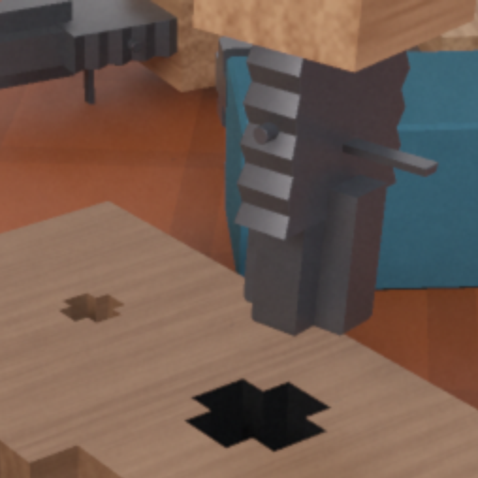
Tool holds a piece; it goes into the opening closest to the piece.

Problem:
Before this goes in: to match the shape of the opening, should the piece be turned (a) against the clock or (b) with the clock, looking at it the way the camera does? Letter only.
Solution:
b

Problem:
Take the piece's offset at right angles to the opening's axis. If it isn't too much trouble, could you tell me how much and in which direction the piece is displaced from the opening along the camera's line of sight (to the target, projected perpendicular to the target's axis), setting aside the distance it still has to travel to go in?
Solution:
2.7 mm away from the camera

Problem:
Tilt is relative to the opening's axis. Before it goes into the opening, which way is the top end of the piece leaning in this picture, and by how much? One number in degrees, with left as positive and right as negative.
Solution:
-2.9°

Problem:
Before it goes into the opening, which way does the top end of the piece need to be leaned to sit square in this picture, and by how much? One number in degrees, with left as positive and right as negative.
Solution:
2.9°

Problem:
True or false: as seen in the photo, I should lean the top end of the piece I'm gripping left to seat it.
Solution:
True

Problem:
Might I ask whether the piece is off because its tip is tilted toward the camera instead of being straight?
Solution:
Yes

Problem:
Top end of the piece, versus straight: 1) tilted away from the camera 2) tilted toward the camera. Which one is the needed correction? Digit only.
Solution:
2

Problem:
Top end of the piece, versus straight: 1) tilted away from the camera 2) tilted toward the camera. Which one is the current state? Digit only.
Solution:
1

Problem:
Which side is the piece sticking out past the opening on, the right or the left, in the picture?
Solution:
right
